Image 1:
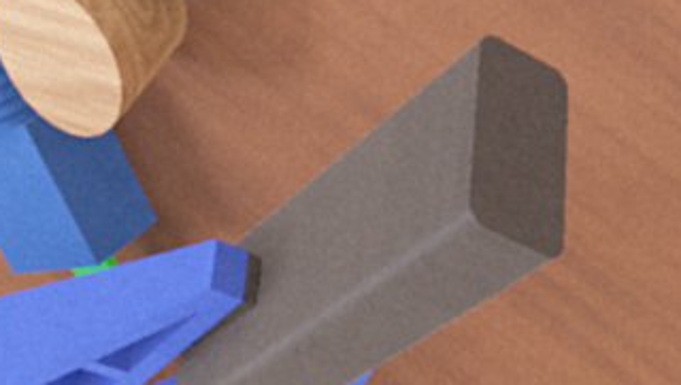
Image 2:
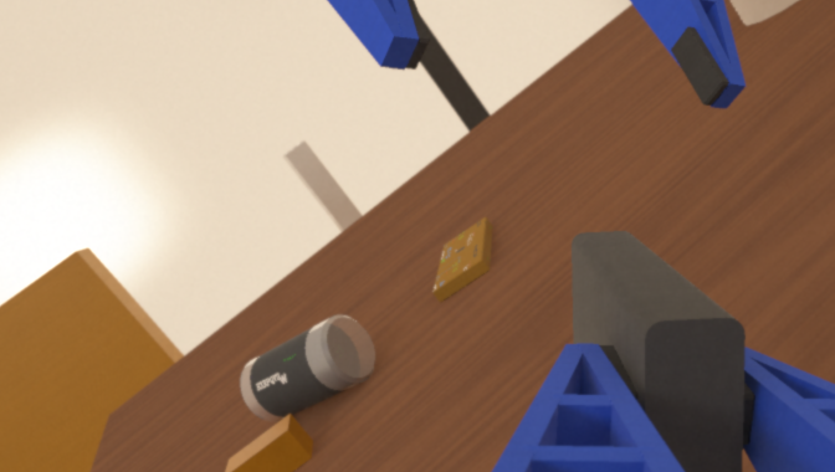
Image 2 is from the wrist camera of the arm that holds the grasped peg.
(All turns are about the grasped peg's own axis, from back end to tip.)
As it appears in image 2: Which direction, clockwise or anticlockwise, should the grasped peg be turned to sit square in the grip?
clockwise
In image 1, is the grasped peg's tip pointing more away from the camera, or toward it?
toward
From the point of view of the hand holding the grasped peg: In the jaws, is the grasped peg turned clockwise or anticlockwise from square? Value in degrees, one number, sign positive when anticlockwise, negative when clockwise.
4
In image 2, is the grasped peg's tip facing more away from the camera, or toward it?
away
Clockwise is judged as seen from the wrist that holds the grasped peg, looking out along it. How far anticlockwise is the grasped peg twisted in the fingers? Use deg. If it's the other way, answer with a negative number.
4
